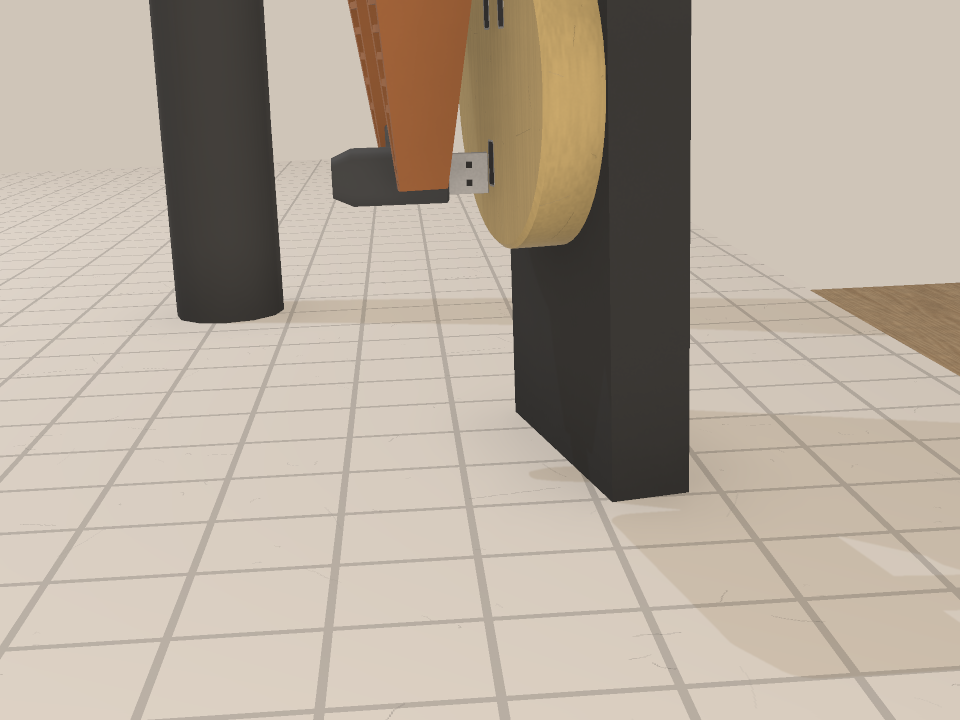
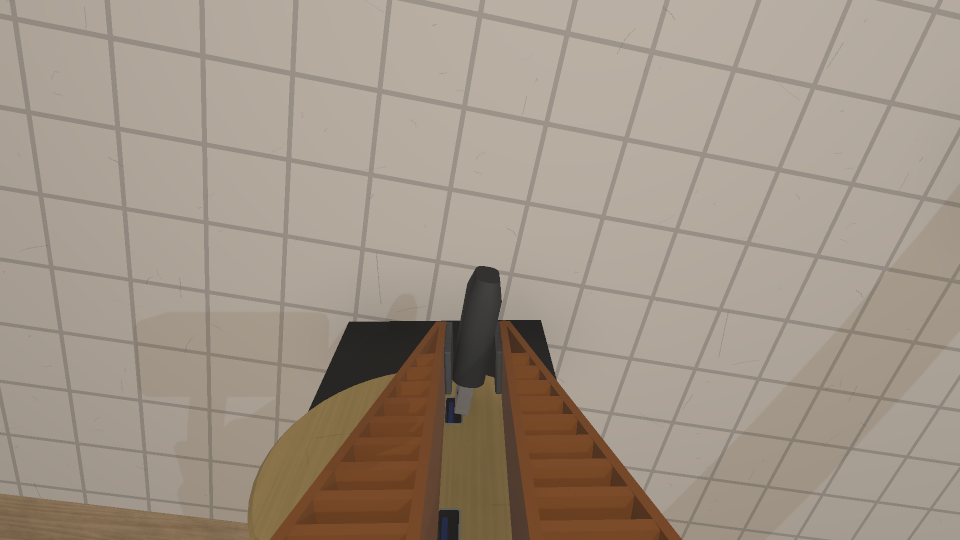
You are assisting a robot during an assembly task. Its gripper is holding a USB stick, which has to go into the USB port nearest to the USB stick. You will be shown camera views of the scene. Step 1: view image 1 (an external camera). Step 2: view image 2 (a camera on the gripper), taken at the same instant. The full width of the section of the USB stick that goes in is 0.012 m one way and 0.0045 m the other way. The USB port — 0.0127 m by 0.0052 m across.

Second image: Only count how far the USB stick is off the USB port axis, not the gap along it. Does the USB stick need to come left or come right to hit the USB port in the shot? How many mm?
Left, 2.7 mm
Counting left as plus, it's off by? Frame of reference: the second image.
-2.7 mm
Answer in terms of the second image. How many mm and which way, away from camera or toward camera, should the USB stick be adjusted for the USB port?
2.8 mm toward the camera.
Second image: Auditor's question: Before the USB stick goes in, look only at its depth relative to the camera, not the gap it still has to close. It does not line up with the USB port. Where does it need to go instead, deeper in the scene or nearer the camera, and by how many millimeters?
Nearer the camera, 2.8 mm
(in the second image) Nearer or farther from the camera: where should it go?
nearer
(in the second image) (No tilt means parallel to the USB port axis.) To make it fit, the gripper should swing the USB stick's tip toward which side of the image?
Right
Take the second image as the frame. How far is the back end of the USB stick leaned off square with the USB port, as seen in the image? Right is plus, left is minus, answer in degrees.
10°
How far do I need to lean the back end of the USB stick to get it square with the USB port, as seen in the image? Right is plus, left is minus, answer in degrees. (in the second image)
-10°
